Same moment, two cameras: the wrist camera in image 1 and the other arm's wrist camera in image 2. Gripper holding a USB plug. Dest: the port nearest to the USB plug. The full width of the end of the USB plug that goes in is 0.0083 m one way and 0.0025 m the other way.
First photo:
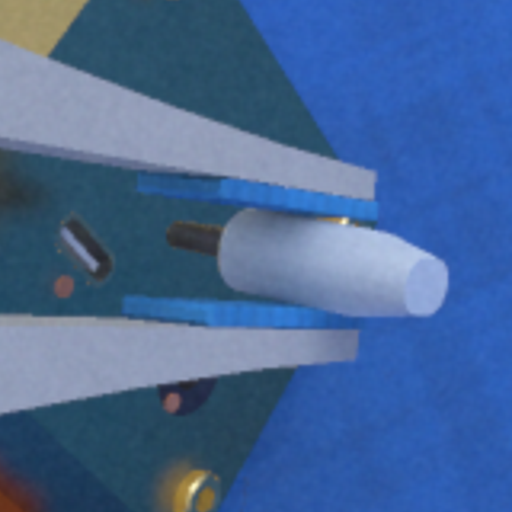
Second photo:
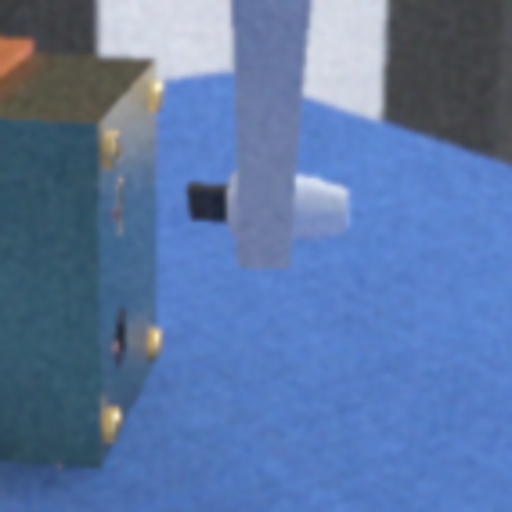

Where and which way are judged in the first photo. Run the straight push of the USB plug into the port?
Not yet. Roll the USB plug 30.9° clockwise, as seen from its tail end. Shift the USB plug 3.6 mm toward the bottom of the picture and 1.2 mm to the near side. Then guide it straight in.

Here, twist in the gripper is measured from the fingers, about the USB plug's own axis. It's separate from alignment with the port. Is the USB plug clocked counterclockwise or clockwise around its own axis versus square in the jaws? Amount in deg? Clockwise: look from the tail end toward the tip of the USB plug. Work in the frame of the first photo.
clockwise, 0.2°

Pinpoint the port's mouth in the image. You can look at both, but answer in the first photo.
(86, 250)

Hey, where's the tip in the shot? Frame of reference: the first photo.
(193, 235)

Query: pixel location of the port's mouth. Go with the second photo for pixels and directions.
(120, 207)

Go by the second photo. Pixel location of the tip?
(188, 201)

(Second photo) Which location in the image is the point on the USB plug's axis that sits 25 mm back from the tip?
(341, 211)

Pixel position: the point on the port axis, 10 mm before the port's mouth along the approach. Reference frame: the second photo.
(180, 210)

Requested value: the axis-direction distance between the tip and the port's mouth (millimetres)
10.6 mm

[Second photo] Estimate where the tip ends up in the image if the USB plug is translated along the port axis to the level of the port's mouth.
(125, 197)

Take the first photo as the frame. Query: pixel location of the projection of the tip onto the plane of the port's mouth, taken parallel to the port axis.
(104, 216)
